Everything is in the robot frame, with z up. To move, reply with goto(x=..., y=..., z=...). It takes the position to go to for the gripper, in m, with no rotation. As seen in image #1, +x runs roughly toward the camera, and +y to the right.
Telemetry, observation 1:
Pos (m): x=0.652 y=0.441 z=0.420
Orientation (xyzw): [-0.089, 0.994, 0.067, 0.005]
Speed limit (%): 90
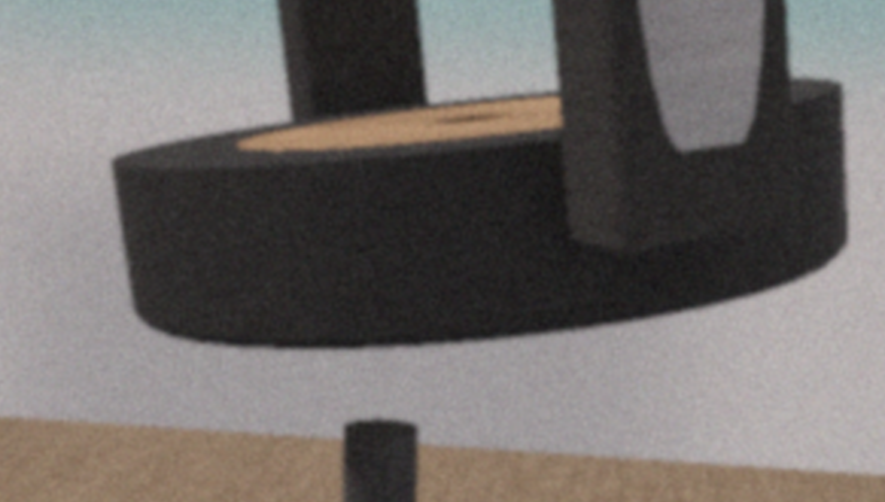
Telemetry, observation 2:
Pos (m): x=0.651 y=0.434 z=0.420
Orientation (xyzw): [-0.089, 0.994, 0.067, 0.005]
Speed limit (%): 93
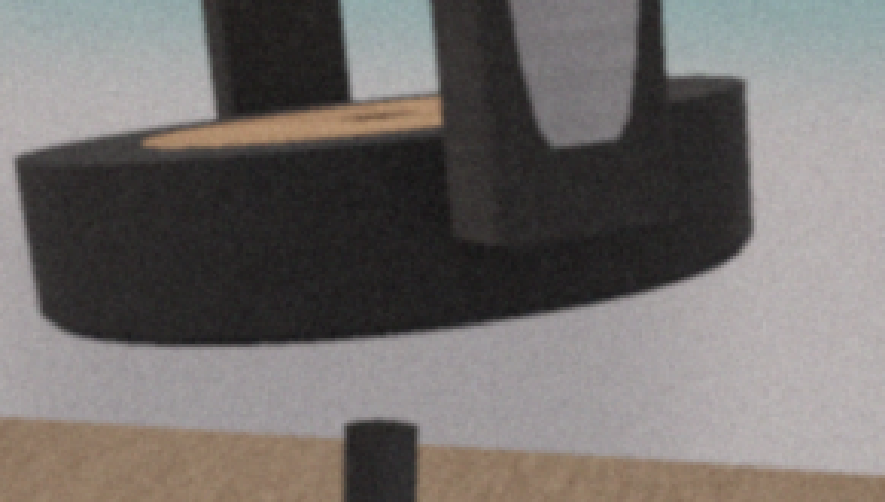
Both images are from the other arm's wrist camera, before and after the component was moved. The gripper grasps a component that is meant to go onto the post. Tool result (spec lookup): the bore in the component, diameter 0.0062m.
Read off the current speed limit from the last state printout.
93%
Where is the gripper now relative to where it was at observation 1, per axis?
x=-0.001 y=-0.007 z=0.000
